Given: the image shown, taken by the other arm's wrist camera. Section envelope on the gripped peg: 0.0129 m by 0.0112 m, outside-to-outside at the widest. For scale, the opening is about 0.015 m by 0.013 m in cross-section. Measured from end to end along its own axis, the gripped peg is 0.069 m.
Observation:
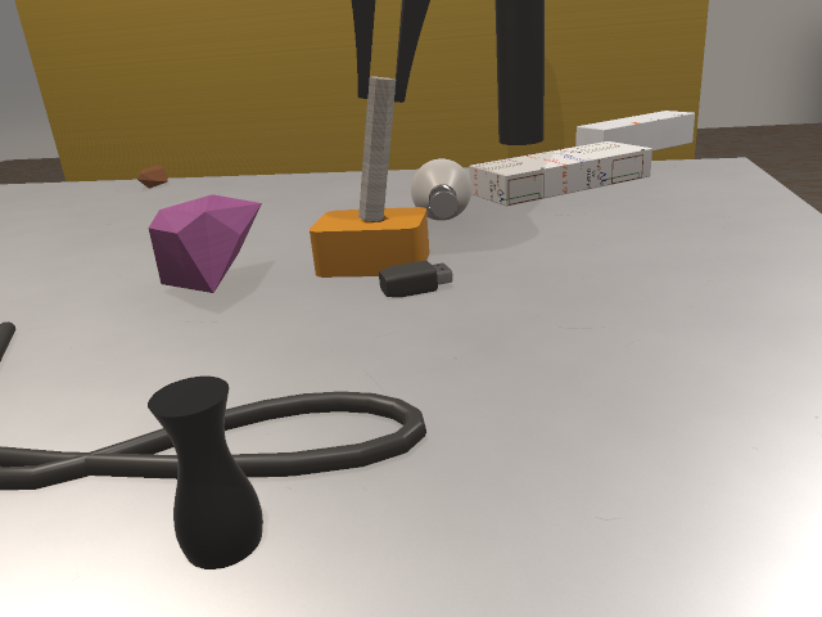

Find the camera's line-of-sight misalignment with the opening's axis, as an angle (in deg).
75
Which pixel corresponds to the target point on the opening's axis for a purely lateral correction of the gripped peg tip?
[374, 216]
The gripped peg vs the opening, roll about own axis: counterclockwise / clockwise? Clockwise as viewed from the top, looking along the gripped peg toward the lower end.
counterclockwise
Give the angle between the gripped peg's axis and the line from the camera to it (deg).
74
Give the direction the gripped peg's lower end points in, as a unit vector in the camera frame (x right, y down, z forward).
[-0.11, 0.91, 0.39]
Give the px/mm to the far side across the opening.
0.5
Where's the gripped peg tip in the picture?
[371, 218]
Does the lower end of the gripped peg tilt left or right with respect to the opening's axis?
left
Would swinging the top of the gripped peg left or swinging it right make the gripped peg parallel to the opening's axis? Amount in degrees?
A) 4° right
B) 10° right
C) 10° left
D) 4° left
C
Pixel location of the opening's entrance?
[375, 219]
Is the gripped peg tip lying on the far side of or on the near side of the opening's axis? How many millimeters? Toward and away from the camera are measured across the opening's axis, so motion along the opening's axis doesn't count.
Unclear from this view: somewhere between 9 mm to the near side and 2 mm to the far side. I'd look again from closer, or from another side.
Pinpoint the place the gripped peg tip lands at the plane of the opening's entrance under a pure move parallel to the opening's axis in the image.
[371, 220]
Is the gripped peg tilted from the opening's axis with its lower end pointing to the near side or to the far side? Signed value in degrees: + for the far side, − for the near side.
1
